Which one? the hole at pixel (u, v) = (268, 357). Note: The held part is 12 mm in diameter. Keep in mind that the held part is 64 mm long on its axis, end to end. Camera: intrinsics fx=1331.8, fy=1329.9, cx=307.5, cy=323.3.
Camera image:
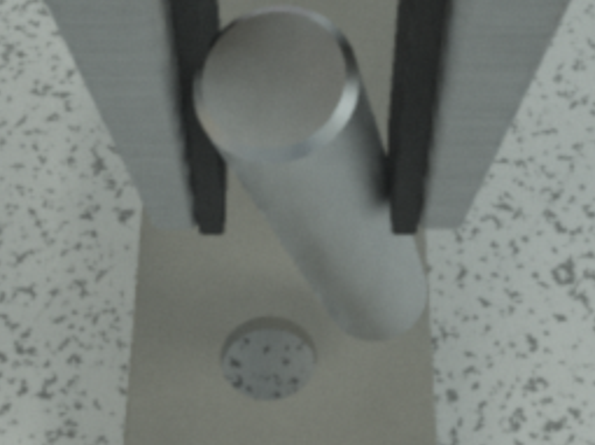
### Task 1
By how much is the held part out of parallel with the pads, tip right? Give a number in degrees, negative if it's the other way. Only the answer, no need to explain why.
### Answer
9
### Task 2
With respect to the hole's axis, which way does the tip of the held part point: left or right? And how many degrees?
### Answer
Right, 9°
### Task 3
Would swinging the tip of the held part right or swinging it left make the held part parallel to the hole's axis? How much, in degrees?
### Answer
Left, 9°
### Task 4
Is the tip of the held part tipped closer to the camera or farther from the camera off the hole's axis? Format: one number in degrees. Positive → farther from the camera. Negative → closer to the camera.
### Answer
18
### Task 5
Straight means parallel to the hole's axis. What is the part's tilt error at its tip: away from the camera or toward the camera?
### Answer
The tip is off by 18° away from the camera.
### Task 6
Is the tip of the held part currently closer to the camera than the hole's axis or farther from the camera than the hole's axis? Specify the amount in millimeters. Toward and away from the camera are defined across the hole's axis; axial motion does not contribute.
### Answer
Closer, 0.3 mm
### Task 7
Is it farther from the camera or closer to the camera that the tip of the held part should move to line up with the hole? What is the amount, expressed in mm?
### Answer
Farther, 0.3 mm
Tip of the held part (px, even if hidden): x=376, y=293
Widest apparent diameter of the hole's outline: 97 px
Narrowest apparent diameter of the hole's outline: 84 px
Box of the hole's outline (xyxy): [220, 316, 316, 400]
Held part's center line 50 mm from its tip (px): x=306, y=147
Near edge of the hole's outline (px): x=267, y=400
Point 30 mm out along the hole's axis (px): x=261, y=224
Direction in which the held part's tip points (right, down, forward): [0.16, 0.21, 0.96]
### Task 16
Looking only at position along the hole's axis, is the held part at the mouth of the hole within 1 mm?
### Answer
No
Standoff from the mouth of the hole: 16.6 mm
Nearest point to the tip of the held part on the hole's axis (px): x=265, y=289
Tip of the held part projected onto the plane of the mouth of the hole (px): x=370, y=361
